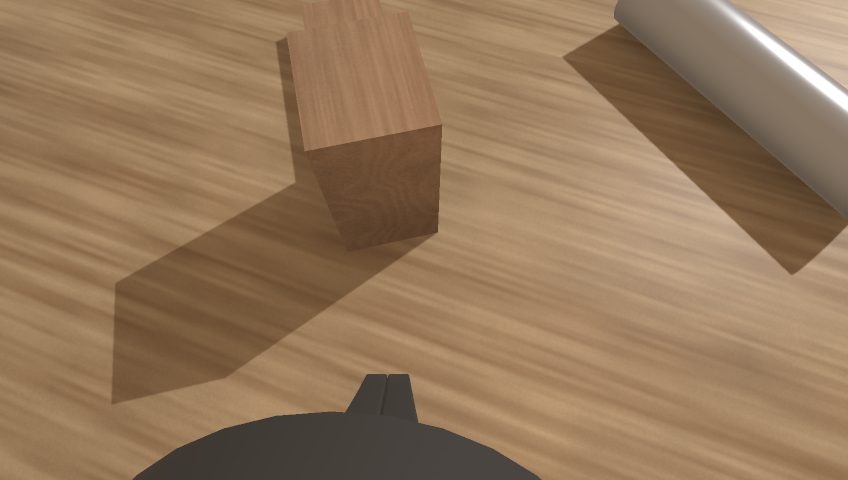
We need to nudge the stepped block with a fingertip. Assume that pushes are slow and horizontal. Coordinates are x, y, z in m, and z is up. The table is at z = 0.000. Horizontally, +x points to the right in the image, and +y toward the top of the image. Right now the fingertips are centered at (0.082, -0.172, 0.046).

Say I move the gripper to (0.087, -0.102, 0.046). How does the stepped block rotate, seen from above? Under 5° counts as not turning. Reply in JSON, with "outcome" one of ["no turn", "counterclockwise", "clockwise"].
{"outcome": "counterclockwise"}

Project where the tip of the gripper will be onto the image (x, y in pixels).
(414, 142)

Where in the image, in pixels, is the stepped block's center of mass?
(367, 123)

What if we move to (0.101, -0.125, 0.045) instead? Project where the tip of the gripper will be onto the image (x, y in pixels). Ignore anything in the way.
(462, 211)

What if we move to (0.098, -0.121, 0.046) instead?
(449, 199)

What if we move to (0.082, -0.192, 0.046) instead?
(385, 472)

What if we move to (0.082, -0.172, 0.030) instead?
(392, 389)

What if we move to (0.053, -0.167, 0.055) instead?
(265, 353)

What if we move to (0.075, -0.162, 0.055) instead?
(359, 334)

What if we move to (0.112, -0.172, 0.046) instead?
(512, 381)
